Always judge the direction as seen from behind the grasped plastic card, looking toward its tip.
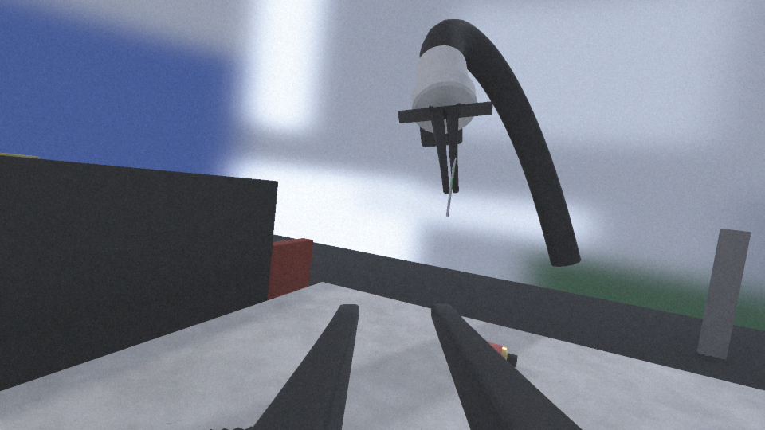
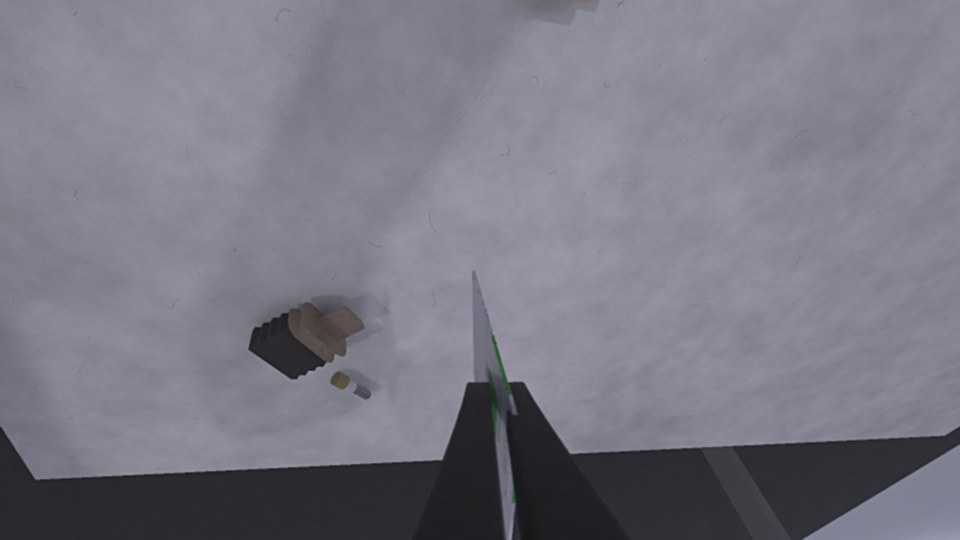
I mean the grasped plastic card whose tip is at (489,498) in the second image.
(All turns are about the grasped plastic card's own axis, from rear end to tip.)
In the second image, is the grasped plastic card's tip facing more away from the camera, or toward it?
Away
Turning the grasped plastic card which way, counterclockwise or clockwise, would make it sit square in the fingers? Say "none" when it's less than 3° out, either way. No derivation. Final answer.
Clockwise
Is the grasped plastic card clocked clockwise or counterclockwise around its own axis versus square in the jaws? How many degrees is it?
Counterclockwise, 10°
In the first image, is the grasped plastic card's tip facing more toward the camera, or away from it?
Toward
